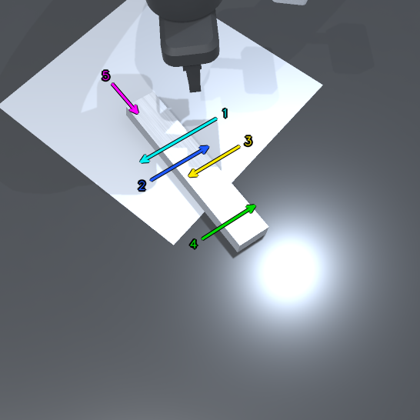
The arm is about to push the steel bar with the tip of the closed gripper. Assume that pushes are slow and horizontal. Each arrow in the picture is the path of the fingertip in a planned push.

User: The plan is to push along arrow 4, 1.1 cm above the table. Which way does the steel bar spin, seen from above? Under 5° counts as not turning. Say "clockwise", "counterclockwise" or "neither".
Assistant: counterclockwise

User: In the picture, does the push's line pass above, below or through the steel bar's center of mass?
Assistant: Below it

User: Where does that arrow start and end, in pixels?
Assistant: From (202, 238) to (254, 206)
